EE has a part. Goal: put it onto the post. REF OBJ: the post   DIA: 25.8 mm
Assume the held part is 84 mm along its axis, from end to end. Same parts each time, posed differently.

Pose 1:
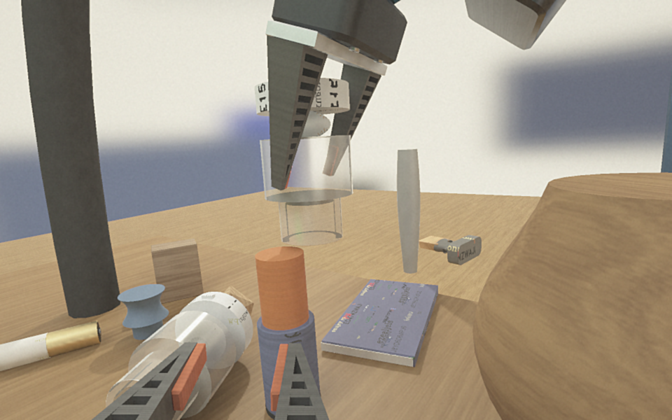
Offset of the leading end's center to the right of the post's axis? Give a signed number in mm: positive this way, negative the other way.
18.7
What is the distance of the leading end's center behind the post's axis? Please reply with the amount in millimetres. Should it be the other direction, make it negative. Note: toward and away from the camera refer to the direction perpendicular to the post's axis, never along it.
15.2
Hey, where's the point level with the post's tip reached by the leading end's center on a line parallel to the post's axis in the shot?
(312, 242)
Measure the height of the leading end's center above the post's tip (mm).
2.9 mm

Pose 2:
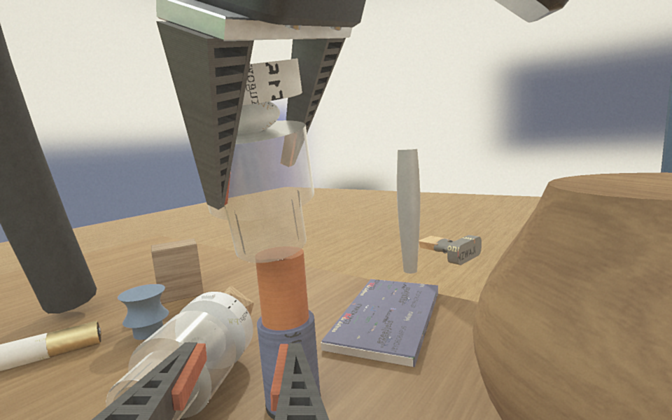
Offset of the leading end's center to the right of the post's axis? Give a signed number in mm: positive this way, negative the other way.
-3.7
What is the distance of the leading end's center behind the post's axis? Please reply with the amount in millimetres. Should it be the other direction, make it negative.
-10.2
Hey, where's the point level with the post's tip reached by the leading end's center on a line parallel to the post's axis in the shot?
(272, 260)
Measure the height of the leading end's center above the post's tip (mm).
8.2 mm

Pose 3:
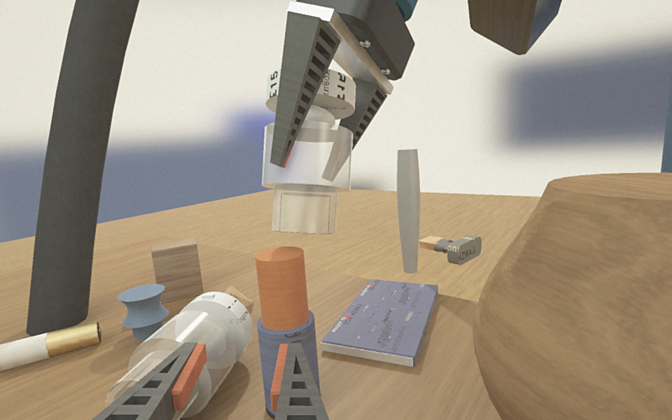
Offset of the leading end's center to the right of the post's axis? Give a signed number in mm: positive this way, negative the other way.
14.2
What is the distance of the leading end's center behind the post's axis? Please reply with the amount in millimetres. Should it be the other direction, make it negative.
10.2
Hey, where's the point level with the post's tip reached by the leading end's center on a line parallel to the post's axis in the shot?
(305, 245)
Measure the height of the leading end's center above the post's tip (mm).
7.7 mm

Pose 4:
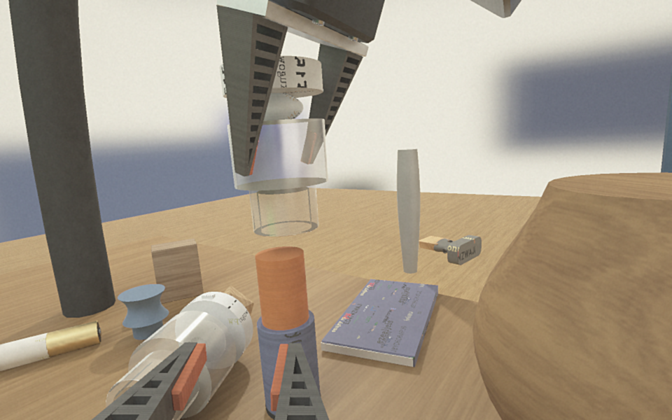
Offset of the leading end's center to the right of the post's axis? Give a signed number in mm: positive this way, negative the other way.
5.0
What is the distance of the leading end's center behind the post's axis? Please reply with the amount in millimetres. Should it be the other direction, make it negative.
7.4
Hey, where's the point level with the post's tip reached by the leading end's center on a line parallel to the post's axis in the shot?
(288, 248)
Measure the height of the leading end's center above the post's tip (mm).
11.7 mm

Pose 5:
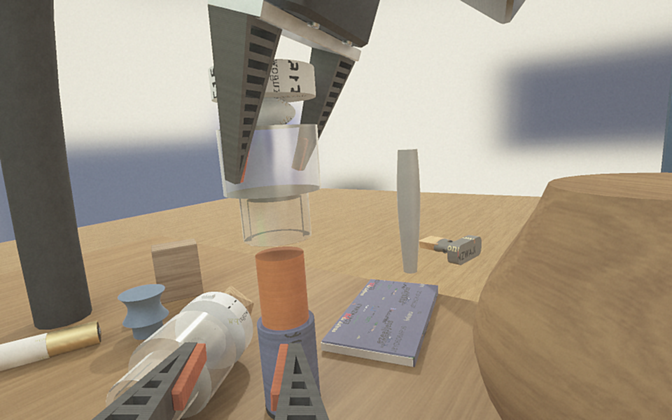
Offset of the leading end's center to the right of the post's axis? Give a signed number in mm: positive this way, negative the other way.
0.0
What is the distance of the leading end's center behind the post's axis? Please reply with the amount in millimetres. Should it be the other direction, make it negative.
0.0
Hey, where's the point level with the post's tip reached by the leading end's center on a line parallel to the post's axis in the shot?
(279, 253)
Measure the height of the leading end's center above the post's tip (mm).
9.0 mm
